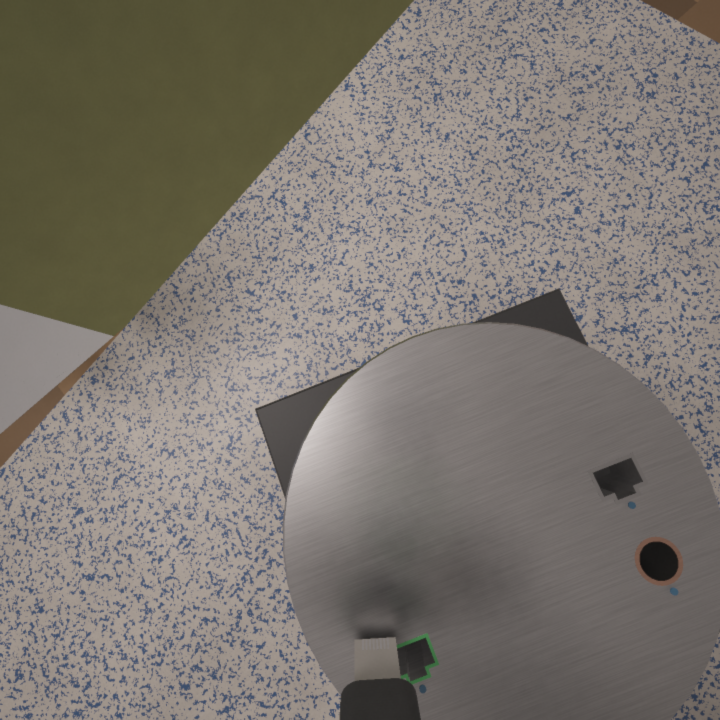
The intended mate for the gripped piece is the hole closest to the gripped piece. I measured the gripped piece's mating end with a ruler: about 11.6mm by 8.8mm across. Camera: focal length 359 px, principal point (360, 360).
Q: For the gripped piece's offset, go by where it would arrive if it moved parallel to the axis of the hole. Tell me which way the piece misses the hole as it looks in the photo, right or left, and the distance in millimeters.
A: Left, 10.0 millimeters

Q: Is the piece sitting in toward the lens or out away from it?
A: in

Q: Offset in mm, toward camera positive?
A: 3.4 mm

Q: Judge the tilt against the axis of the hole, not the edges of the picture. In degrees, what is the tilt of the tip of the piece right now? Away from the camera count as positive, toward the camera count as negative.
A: -10°

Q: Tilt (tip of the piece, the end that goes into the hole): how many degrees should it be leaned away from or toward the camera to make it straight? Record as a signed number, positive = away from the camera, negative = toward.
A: 10°

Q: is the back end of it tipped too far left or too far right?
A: right

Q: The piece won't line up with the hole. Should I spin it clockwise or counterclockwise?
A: Spin it 18° counterclockwise.

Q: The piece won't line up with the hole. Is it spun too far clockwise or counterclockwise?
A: It's spun 18° too far clockwise.

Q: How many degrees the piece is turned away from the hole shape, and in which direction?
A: 18° clockwise
